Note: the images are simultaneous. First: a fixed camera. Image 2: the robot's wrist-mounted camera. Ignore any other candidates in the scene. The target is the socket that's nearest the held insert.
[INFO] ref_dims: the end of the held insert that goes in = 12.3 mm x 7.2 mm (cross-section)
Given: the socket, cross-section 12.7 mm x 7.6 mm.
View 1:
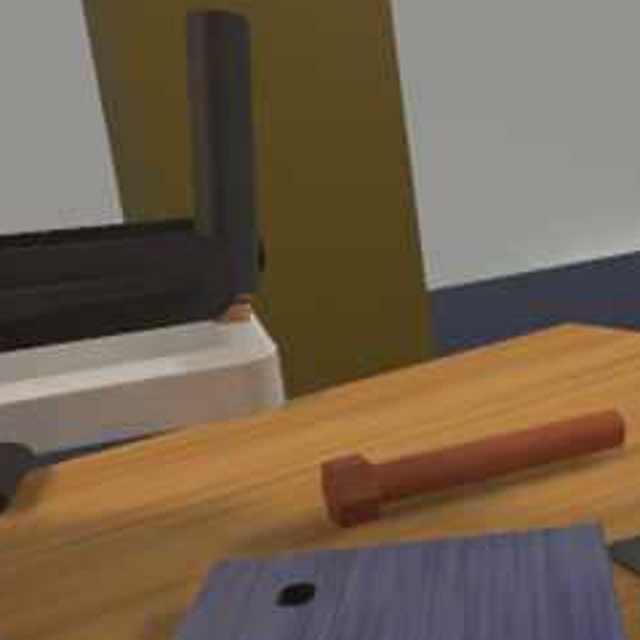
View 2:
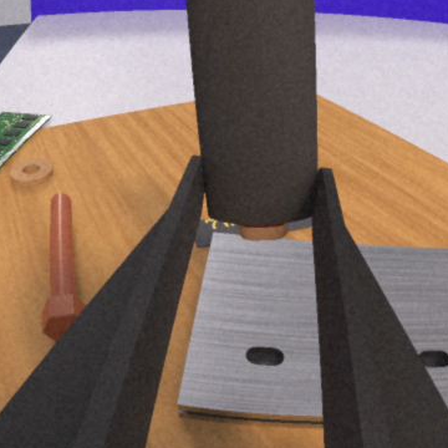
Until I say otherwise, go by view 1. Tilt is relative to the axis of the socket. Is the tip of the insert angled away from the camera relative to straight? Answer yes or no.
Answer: no

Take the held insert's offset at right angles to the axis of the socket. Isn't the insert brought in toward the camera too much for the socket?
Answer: No

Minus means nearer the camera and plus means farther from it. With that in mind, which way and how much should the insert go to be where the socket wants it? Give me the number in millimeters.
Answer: -6.0 mm

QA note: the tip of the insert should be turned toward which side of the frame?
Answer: Right

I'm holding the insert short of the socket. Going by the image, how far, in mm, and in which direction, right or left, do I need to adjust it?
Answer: 4.0 mm, right

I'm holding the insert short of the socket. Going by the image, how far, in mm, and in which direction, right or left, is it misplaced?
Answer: 4.0 mm, left
